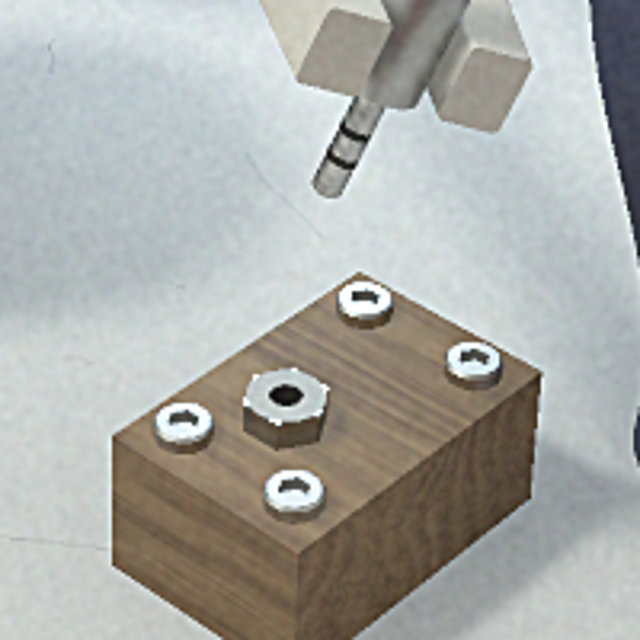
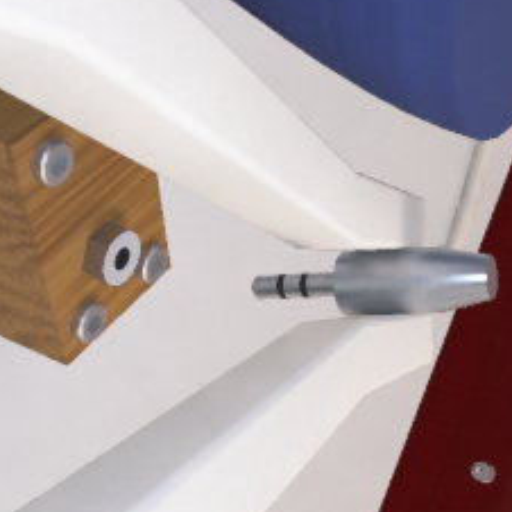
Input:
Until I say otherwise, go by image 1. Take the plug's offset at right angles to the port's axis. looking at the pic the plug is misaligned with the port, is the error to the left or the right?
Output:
to the right
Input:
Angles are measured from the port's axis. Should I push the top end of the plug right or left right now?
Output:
Left
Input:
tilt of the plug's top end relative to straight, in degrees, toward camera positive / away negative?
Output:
-4°
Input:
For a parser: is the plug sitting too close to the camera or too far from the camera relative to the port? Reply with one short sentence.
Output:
It is too far from the camera.
